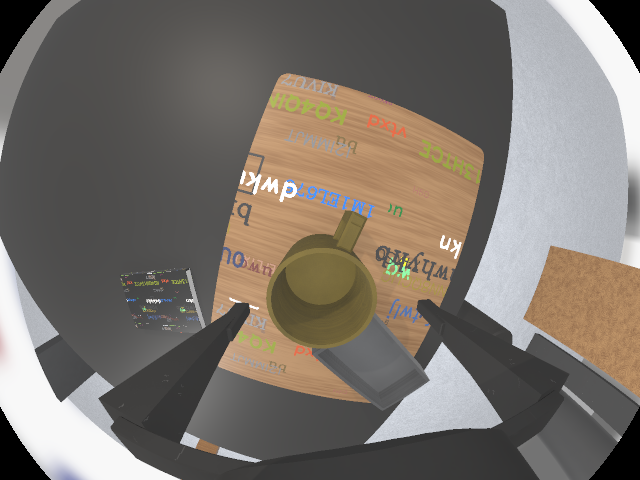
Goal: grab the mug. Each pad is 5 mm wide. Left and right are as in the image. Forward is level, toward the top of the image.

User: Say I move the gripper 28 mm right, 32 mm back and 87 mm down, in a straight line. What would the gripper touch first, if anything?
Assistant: The mug

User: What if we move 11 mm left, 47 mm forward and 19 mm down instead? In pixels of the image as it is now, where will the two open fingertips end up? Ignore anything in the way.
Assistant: [238, 228] and [397, 228]

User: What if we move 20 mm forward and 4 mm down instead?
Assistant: [248, 275] and [418, 273]

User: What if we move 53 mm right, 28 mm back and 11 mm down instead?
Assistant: [334, 339] and [463, 325]

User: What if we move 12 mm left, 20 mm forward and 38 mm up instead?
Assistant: [197, 300] and [432, 300]

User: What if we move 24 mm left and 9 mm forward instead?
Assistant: [213, 291] and [383, 293]

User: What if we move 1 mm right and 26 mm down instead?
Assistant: [262, 292] and [404, 290]

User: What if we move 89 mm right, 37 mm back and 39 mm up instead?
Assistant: [405, 394] and [528, 355]

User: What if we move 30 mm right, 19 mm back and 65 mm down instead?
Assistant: [305, 297] and [415, 293]
